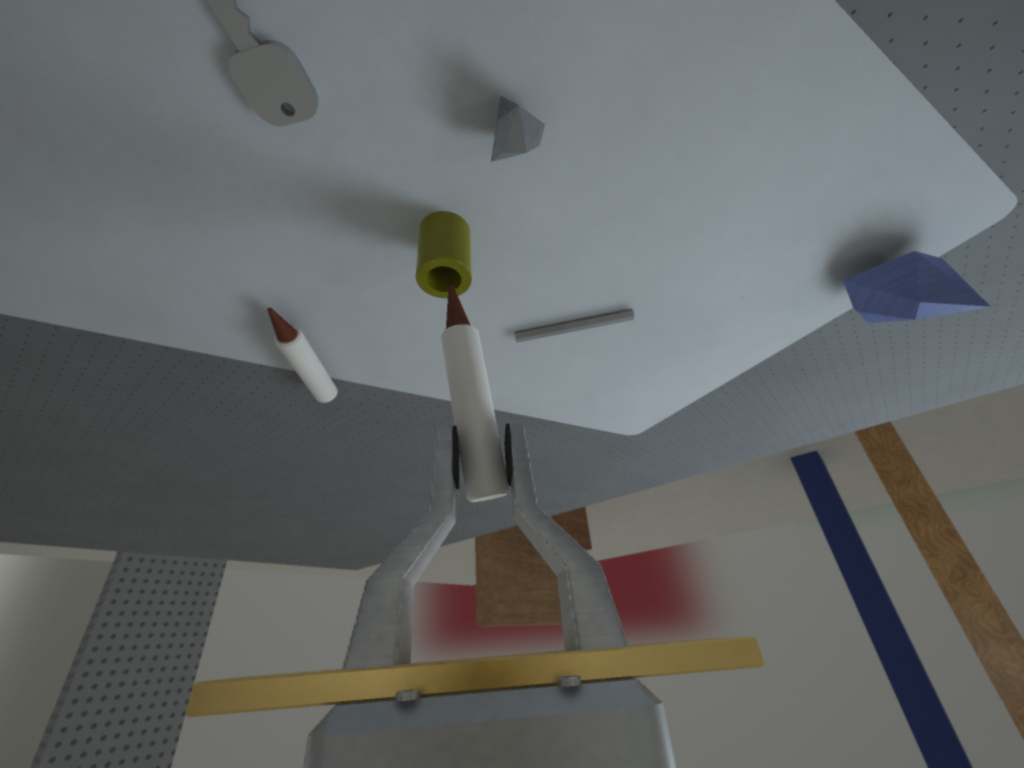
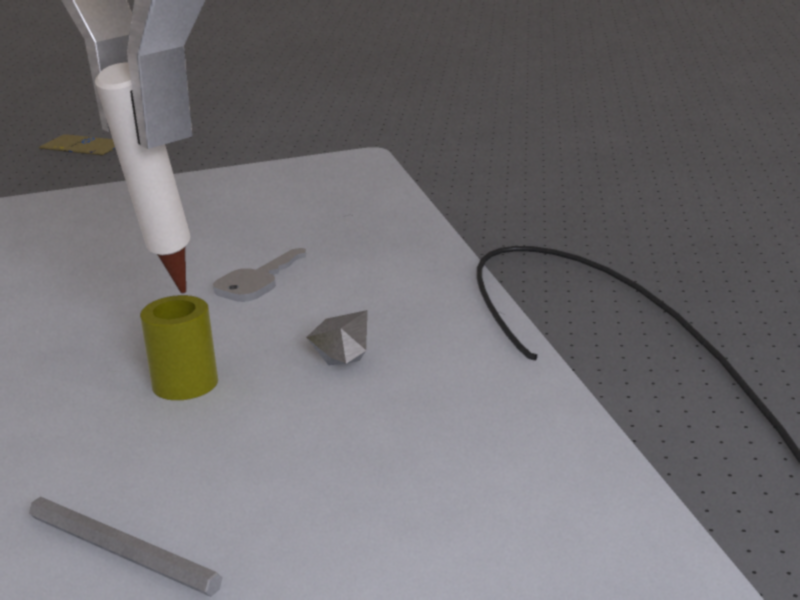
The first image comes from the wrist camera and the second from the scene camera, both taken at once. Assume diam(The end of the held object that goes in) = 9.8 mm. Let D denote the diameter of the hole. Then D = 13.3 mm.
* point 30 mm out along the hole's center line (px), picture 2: (160, 220)
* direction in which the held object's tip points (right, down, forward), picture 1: [-0.20, -0.92, 0.33]
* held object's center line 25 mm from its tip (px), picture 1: (461, 347)
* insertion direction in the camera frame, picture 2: [0.05, 0.90, 0.44]
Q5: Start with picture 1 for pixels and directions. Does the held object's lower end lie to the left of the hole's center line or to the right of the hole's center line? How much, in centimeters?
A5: 0.3 cm right
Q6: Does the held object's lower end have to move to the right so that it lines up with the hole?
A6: no
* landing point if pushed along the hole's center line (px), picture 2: (185, 309)
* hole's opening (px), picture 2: (174, 309)
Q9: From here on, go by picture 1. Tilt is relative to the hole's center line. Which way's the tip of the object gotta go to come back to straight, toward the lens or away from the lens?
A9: Away
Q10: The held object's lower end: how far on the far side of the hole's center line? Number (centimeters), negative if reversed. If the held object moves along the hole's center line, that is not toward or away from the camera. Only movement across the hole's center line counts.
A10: -0.3
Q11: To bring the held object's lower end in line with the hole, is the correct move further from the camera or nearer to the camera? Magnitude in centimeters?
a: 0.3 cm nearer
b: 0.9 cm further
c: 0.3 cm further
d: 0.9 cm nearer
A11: c
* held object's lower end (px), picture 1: (450, 286)
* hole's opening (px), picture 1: (444, 279)
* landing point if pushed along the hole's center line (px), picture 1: (451, 274)
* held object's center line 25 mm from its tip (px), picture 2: (164, 227)
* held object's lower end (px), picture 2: (183, 291)
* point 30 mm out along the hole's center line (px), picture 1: (442, 341)
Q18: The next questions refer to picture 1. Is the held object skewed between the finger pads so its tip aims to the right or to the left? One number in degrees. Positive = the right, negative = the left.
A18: -8.3
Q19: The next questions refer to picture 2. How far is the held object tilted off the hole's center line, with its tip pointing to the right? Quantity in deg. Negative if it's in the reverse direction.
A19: +6.4
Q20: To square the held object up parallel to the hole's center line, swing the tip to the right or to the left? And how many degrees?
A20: 6.4 degrees left
